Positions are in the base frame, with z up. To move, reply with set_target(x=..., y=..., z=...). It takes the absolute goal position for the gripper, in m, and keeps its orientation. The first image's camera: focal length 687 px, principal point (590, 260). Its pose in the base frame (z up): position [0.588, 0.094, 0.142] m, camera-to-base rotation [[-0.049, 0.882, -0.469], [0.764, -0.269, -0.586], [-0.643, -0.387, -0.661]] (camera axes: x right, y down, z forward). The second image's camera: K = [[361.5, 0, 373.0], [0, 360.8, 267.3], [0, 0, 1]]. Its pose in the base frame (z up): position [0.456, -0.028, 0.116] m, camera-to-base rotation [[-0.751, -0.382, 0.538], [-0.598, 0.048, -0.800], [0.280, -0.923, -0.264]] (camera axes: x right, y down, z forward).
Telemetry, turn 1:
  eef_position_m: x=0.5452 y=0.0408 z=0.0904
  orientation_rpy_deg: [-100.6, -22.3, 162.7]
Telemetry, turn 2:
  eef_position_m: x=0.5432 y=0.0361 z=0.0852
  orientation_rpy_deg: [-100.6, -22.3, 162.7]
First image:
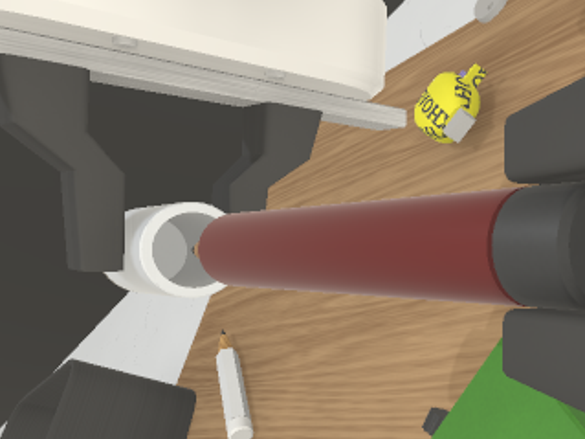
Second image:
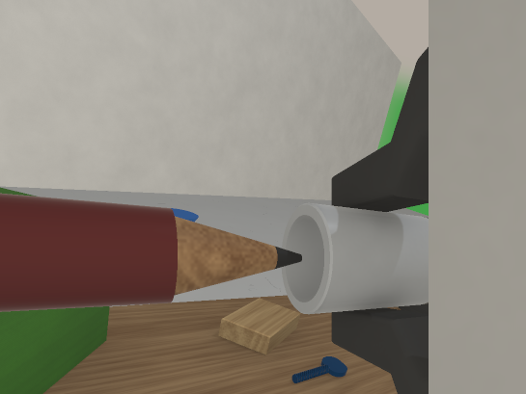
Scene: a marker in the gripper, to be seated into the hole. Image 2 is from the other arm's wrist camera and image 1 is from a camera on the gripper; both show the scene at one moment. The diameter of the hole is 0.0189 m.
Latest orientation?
[-100.6, -22.3, 162.7]
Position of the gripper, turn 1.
x=0.5452 y=0.0408 z=0.0904
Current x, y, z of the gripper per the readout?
x=0.5432 y=0.0361 z=0.0852
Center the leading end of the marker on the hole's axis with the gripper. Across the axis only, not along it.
set_target(x=0.5431, y=0.0361, z=0.0851)
